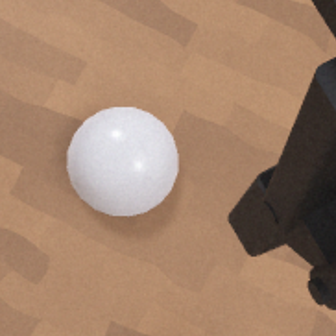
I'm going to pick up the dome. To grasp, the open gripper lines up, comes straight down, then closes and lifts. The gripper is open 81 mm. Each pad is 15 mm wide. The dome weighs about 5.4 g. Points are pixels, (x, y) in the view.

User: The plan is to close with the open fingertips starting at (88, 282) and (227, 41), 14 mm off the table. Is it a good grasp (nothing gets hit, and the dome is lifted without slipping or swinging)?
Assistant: No
